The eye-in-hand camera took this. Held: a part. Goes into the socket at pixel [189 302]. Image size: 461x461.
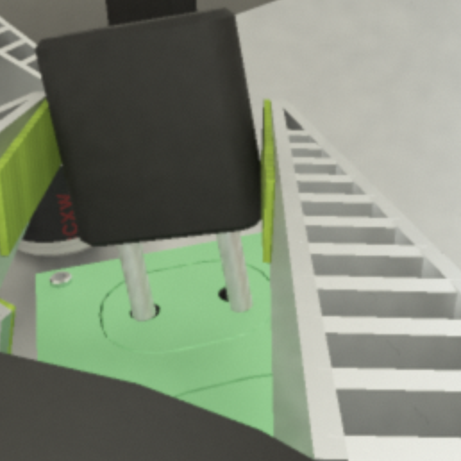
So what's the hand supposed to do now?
Tilt the part's top 6.1° to the right and 10.2° nearer to the camera, pivoting on its lower end. Turn it 23.9° anticlockwise, as seen from its top. Move the part 0.5 mm to the left and 15.8 mm further from the camera. Then slide it straight in.
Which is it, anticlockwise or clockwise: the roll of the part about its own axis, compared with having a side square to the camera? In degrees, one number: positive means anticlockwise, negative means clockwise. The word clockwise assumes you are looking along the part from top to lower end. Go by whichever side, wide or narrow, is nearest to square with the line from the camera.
-18.5
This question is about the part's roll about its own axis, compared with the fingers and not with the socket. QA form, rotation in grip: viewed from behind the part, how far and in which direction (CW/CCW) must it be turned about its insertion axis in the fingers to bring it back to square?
8.9° CCW
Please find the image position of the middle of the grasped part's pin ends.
(193, 313)
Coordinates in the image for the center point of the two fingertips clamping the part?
(161, 130)
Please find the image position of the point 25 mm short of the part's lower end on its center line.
(167, 187)
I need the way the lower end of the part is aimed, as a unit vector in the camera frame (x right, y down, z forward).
[0.17, 0.96, 0.22]
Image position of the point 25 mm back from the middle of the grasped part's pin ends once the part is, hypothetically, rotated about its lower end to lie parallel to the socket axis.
(182, 194)
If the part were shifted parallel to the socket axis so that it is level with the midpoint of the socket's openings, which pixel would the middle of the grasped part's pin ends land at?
(196, 349)
